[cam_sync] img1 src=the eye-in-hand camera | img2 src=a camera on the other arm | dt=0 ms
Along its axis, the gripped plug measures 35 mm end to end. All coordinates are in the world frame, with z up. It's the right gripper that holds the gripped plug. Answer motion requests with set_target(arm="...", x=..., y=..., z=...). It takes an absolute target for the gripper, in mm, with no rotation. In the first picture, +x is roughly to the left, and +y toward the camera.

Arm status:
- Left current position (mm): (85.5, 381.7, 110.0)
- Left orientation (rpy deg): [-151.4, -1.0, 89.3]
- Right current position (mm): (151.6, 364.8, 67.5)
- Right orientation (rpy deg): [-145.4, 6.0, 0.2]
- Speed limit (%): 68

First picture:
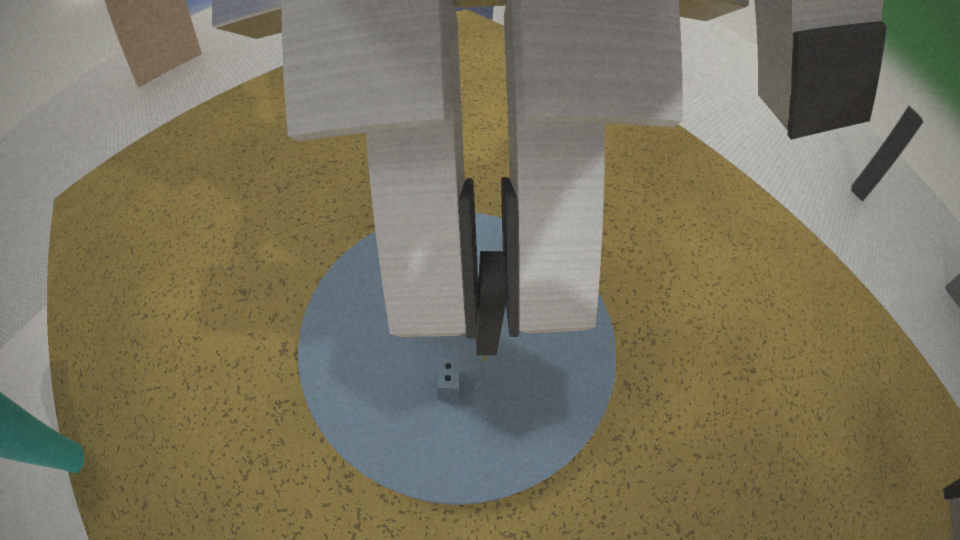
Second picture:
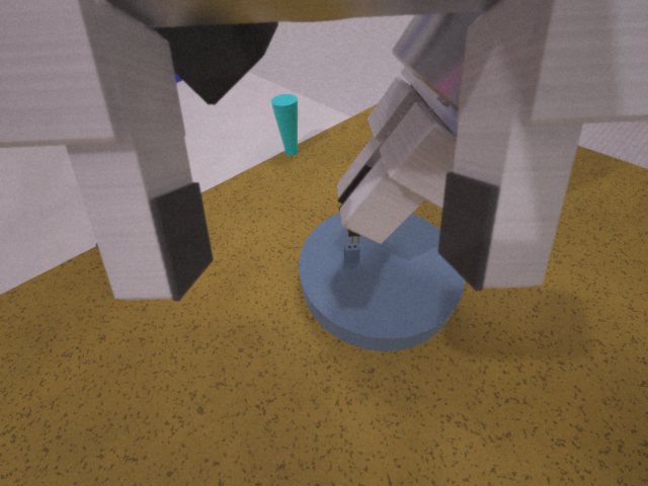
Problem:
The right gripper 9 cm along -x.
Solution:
set_target(arm="right", x=61.6, y=364.8, z=67.5)
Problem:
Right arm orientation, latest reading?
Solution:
[-145.4, 6.0, 0.2]
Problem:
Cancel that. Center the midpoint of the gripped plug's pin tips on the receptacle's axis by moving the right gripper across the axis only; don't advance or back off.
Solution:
set_target(arm="right", x=160.5, y=364.9, z=67.5)
